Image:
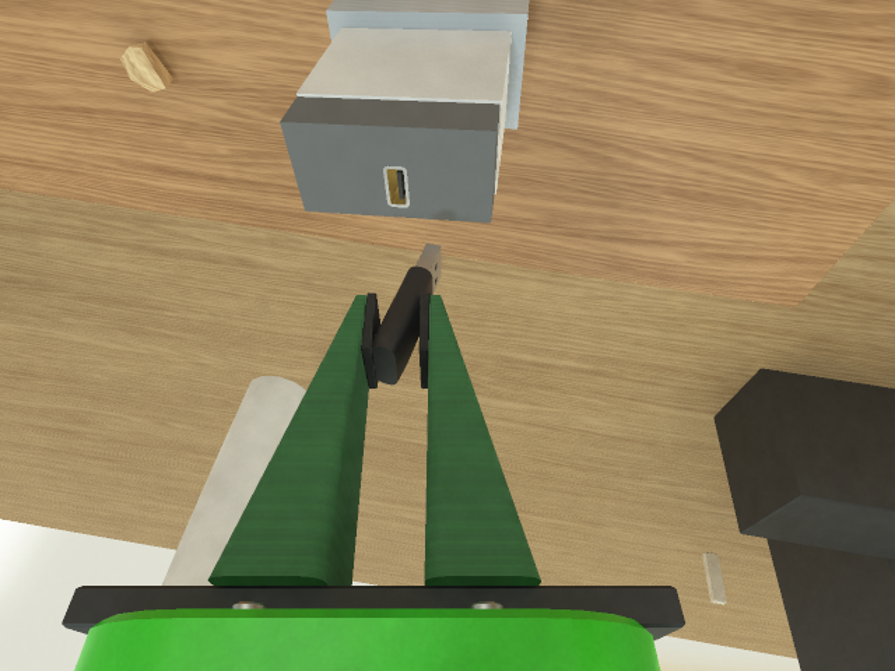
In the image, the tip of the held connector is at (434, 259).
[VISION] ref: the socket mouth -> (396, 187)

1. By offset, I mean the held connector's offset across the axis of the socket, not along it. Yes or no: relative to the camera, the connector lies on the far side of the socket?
Yes
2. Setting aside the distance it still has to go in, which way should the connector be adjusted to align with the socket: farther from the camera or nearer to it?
Nearer
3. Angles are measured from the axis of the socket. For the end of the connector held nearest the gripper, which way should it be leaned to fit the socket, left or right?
right
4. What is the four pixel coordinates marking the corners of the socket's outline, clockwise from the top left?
(386, 168), (403, 169), (406, 204), (390, 204)
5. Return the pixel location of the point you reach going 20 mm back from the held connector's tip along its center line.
(411, 307)
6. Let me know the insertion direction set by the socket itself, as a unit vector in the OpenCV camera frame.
[0.14, -0.76, 0.63]
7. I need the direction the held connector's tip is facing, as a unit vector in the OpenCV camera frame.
[0.29, -0.73, 0.62]
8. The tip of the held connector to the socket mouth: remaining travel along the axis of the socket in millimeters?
24.1 mm
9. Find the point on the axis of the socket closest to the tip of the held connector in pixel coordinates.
(380, 236)
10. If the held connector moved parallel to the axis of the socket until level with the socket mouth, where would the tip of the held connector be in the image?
(445, 209)
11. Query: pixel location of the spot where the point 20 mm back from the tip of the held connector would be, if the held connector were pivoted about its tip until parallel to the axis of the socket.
(423, 310)
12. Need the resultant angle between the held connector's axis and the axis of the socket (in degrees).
9
